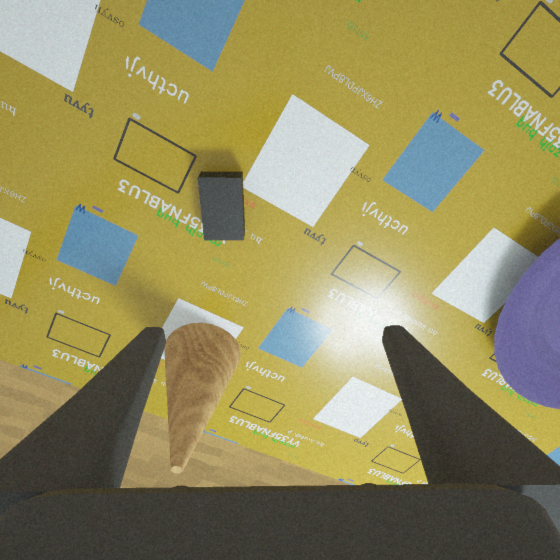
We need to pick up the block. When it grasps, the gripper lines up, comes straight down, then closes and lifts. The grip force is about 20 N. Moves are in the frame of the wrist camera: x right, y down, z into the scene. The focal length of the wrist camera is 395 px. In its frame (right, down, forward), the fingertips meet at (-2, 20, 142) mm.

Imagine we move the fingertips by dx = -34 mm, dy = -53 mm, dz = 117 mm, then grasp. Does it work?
Yes

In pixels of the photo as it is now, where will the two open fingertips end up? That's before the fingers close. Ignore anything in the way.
(164, 229) and (284, 229)
